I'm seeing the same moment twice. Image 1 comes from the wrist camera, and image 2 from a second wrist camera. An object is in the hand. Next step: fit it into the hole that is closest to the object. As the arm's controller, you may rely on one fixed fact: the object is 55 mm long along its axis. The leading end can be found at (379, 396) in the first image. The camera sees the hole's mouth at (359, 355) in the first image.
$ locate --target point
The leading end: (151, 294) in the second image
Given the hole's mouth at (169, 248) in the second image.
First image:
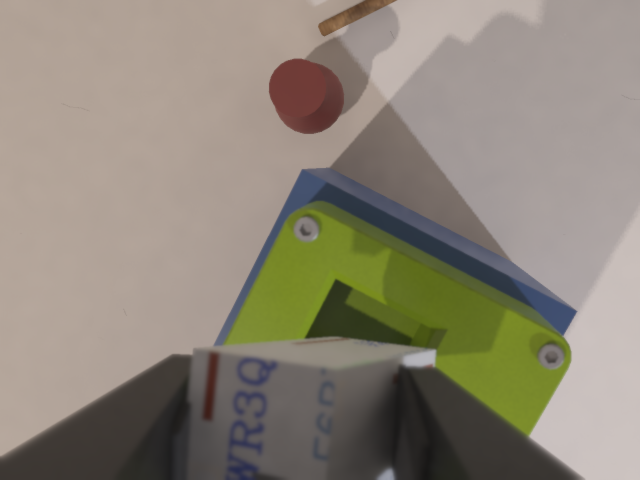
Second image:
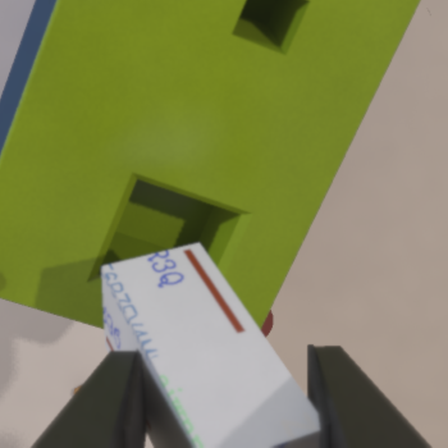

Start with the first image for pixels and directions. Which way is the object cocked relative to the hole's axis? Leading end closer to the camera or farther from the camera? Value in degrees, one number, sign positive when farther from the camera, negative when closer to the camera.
10
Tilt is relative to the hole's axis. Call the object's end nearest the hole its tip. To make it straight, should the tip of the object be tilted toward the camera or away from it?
The tip should be tilted 10° toward the camera.
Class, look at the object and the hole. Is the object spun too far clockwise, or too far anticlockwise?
anticlockwise
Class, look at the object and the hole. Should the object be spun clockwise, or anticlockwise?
clockwise
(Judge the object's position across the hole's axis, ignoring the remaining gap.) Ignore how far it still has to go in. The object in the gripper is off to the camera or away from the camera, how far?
Away from the camera, 2 mm.
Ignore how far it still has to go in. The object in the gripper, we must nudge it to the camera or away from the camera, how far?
To the camera, 2 mm.
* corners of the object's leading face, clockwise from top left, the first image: (334, 336), (435, 349), (426, 459), (324, 440)
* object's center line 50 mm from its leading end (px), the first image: (271, 433)
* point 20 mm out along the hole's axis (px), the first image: (356, 379)
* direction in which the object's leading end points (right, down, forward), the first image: [0.38, 0.09, 0.92]
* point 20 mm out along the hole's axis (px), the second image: (174, 289)
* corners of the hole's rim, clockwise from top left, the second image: (137, 182), (242, 218), (199, 310), (97, 278)
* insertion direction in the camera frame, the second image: [-0.11, -0.35, 0.93]
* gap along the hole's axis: 24 mm
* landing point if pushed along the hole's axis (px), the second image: (148, 243)
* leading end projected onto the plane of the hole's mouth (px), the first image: (379, 363)
